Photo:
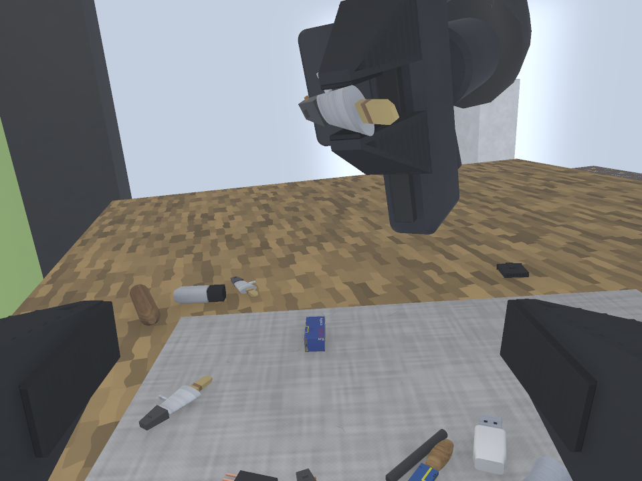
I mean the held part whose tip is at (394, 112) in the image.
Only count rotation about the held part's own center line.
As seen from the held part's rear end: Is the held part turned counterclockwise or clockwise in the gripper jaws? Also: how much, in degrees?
18° clockwise
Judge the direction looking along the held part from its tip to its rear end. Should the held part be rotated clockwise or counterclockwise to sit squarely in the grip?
Clockwise
